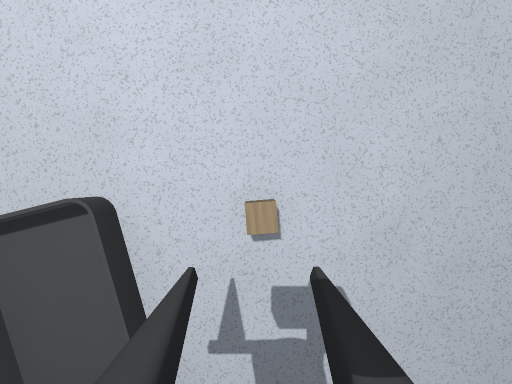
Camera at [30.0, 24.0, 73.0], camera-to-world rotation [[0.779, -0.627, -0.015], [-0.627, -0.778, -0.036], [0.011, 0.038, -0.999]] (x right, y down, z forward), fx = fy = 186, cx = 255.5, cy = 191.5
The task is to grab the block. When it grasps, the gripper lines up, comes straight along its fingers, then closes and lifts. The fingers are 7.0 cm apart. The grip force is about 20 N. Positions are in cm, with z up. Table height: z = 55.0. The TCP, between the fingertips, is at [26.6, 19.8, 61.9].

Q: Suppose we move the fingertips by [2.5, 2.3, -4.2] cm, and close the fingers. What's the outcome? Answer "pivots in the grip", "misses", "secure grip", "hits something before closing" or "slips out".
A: misses

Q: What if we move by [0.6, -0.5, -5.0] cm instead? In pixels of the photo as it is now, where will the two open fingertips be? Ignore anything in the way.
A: [222, 245] and [302, 245]

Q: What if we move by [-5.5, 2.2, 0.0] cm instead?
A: [103, 301] and [218, 300]

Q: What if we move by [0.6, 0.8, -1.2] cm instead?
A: [201, 248] and [305, 248]

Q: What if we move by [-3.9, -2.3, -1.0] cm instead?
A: [177, 327] and [281, 326]

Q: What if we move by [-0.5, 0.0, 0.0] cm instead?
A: [190, 277] and [305, 276]

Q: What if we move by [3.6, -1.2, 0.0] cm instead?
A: [254, 250] and [369, 249]

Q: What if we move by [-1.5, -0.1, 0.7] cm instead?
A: [173, 295] and [296, 294]

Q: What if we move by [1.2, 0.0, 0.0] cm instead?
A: [211, 260] and [326, 259]
